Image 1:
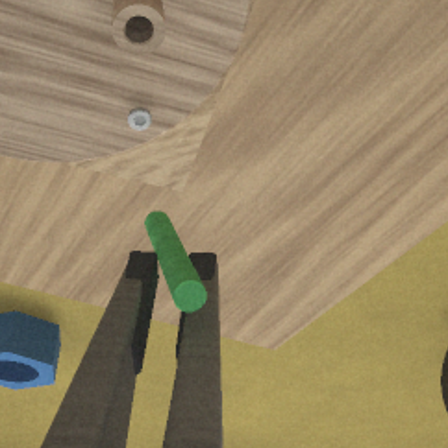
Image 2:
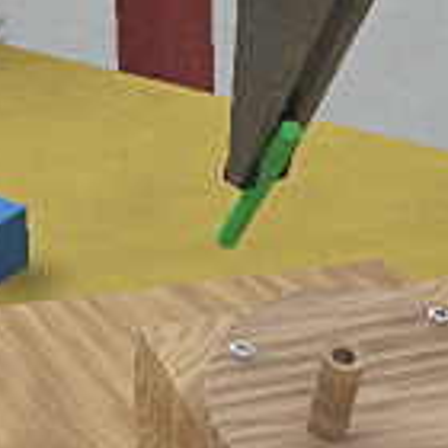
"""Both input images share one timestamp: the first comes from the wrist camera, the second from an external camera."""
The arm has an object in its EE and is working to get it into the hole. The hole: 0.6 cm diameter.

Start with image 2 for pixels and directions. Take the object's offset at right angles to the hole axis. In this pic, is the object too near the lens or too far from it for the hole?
Too far

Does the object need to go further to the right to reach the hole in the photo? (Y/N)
Y

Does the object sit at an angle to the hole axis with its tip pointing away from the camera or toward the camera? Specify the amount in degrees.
away, 16.1 degrees

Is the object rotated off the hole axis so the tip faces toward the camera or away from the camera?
away

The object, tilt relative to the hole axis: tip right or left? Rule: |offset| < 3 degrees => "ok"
left

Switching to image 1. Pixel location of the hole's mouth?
(139, 30)

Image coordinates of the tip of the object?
(157, 222)

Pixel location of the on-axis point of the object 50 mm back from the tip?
(189, 294)

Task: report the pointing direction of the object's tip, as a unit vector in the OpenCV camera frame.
[-0.20, -0.19, 0.96]

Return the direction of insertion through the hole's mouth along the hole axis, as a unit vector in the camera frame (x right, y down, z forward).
[-0.11, -0.51, 0.85]

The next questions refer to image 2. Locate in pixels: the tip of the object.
(226, 239)

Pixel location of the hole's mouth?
(343, 355)

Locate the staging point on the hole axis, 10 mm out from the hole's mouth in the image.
(351, 325)

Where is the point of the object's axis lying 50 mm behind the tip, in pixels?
(290, 132)

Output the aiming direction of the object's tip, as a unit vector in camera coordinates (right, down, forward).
[-0.36, 0.49, 0.80]

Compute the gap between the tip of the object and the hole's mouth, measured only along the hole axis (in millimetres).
8.1 mm

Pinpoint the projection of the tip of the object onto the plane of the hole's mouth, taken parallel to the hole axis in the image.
(221, 264)

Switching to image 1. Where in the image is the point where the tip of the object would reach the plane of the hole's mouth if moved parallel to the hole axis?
(155, 203)

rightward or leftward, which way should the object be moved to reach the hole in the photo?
leftward

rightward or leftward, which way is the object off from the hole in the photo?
rightward

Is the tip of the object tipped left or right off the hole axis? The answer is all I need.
left
